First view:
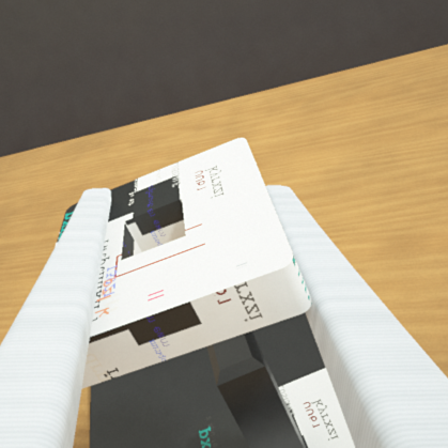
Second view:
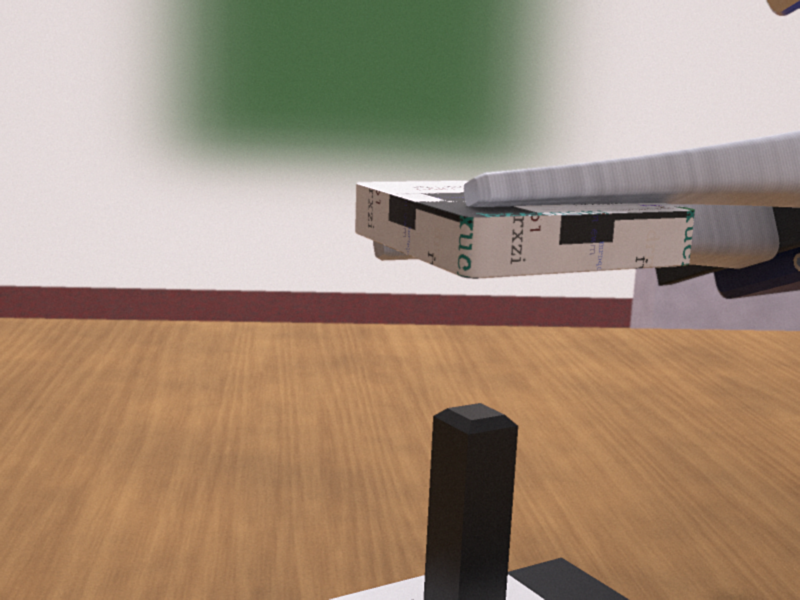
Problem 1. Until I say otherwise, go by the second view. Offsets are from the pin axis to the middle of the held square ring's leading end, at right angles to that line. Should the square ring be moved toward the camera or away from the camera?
toward the camera

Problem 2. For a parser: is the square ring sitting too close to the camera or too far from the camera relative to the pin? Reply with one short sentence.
It is too far from the camera.

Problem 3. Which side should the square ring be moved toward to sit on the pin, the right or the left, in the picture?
left

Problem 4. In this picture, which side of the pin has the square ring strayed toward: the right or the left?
It has strayed toward the right.

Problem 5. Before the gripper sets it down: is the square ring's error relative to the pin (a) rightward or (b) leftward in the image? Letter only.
a
